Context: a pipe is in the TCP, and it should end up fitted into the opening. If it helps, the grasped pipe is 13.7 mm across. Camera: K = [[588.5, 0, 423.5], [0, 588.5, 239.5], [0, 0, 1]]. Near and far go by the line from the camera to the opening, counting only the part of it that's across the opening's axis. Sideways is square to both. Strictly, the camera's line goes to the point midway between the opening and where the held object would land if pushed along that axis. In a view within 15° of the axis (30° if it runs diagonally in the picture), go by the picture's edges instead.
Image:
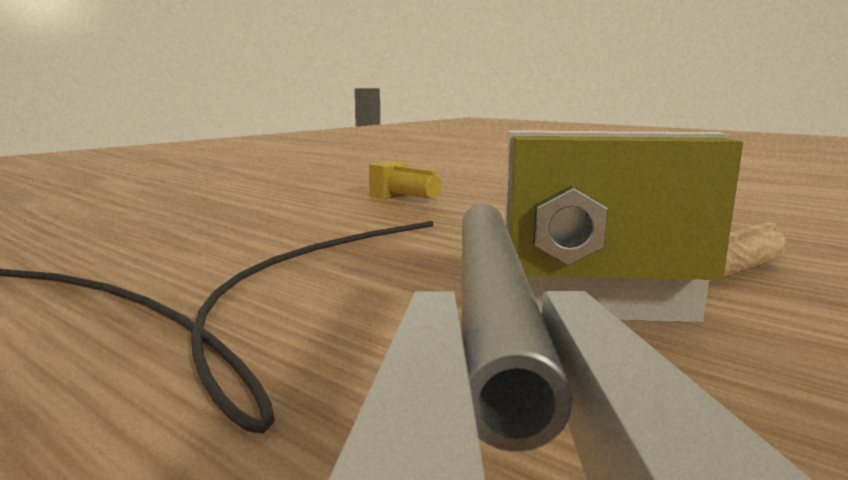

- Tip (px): (482,224)
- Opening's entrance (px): (571,227)
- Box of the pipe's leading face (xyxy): [462, 203, 503, 244]
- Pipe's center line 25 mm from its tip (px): (485,239)
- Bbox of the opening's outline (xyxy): [549, 207, 592, 248]
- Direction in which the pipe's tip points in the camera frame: [0.06, -0.21, 0.98]
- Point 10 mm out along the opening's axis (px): (576,235)
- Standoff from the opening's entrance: 1 mm
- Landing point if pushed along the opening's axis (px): (482,223)
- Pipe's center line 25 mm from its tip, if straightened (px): (485,244)
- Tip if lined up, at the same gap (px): (571,228)
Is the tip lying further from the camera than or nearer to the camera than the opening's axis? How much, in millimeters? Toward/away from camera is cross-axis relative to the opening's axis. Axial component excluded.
13 mm nearer
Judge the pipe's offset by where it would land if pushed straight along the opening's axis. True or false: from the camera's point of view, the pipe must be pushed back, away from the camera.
True
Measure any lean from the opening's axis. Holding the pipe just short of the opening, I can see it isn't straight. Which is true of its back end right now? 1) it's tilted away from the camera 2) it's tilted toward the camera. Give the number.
2
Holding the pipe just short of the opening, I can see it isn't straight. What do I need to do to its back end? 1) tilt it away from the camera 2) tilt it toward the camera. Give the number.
1
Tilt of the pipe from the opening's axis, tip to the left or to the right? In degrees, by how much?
1° left
